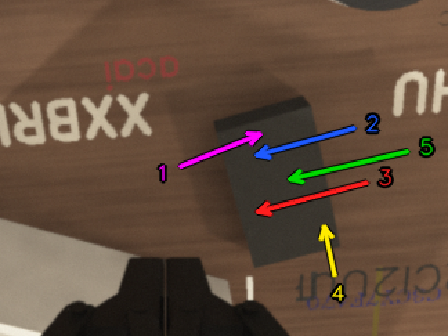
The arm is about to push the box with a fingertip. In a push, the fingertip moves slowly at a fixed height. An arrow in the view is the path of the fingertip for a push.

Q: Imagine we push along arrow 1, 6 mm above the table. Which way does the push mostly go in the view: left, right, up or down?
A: right

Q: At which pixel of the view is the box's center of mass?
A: [277, 184]

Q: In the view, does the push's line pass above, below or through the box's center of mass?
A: Above it

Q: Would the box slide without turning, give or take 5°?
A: No
